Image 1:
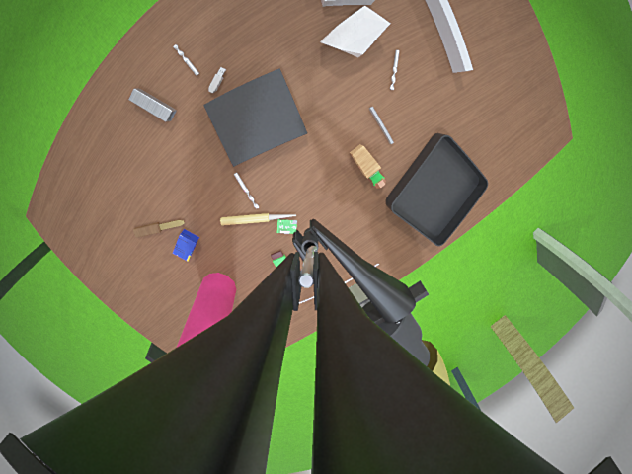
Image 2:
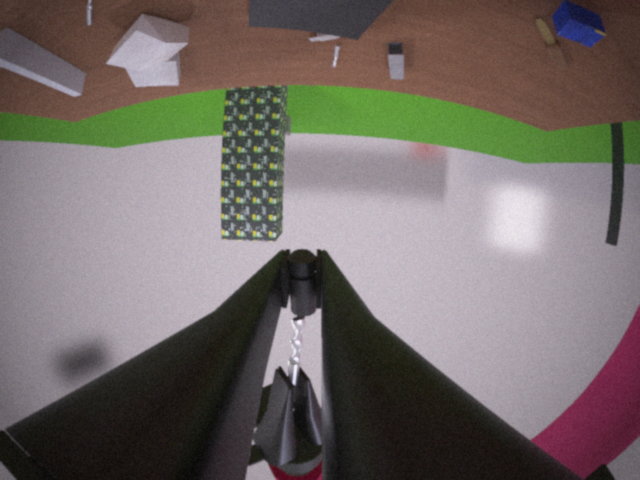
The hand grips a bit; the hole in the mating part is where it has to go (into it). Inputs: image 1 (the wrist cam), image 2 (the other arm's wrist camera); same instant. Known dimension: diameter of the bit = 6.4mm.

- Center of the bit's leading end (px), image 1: [312, 249]
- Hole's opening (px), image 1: [309, 247]
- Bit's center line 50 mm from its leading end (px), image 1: [308, 269]
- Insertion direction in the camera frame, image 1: [0.02, -0.36, 0.93]
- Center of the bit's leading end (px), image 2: [298, 318]
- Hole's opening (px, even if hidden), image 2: [303, 308]
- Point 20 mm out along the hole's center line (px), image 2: [305, 341]
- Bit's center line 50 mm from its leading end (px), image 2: [293, 371]
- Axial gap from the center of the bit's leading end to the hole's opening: 5.6 mm
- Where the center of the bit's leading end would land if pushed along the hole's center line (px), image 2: [298, 308]
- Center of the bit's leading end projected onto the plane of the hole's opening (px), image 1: [312, 245]
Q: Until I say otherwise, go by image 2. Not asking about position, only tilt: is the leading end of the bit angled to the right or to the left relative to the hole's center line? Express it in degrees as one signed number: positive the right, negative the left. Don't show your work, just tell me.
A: 6
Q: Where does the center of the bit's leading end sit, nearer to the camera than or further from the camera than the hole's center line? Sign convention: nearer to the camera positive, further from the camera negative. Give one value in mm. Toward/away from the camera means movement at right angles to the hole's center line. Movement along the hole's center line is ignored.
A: -0.3
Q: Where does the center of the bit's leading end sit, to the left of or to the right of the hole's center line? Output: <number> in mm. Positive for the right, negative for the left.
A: -2.4
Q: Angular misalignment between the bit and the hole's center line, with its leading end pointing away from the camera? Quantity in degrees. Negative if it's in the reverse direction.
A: -11
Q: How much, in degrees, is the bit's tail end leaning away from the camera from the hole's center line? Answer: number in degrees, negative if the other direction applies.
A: 11
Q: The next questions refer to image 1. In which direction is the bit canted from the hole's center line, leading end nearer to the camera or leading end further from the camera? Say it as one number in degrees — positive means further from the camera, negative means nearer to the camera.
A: 12
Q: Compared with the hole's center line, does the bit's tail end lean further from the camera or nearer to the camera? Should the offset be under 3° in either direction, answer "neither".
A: Nearer
